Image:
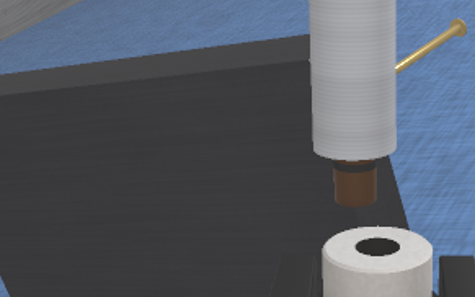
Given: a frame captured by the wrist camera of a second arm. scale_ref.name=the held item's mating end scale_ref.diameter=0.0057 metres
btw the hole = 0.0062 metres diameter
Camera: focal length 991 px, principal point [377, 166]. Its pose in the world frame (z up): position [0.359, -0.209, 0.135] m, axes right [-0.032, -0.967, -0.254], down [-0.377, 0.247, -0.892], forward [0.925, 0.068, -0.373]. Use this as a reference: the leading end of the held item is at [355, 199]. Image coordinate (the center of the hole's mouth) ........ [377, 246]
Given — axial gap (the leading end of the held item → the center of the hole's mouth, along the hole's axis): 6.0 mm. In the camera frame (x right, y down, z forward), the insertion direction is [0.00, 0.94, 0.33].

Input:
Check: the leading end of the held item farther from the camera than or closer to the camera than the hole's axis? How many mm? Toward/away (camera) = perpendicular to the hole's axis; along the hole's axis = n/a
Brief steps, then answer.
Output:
Tip at [355, 199], hole at [377, 246]
Gap along the axis ≈ 6.0 mm
Pushed straight in, it lands at [355, 240]
Its miss has a component of 6.6 px farther from the camera
Scale that way ≈ 2.96 px/mm
Offset = 6.6 / 2.96 = 2.2 mm
Final answer: farther, 2.2 mm
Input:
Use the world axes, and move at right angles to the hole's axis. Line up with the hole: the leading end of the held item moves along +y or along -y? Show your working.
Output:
Move right ≈ 3.0 mm, along [-0.02, -0.97, -0.25]
Move farther from the camera ≈ -2.2 mm, along [1.00, -0.01, -0.05]
y: 3.0 × -0.97 + -2.2 × -0.01 = -2.9 mm
Final answer: -y
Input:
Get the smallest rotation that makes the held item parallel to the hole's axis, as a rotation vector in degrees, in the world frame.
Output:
[0, -1, 0]
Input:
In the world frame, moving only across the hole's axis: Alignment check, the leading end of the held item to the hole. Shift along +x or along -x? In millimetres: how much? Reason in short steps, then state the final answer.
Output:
Move right ≈ 3.0 mm, along [-0.02, -0.97, -0.25]
Move farther from the camera ≈ -2.2 mm, along [1.00, -0.01, -0.05]
x: 3.0 × -0.02 + -2.2 × 1.0 = -2.3 mm
Final answer: -x, 2.3 mm
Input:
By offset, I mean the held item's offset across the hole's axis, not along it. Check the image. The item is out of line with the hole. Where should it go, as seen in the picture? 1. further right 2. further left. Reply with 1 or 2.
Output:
1
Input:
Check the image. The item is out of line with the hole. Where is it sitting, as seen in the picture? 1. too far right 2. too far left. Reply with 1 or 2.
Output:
2
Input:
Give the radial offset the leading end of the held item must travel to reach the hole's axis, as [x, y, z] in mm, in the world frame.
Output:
[-2.3, -2.9, -0.6]
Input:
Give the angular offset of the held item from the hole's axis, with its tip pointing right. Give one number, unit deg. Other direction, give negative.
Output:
0
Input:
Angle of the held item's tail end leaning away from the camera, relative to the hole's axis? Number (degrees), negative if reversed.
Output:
+1
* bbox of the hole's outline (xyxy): [355, 237, 400, 256]
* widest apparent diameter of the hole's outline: 45 px
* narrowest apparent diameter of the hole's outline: 18 px
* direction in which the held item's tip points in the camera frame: [0.01, 0.95, 0.32]
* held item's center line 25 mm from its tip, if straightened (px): [354, 17]
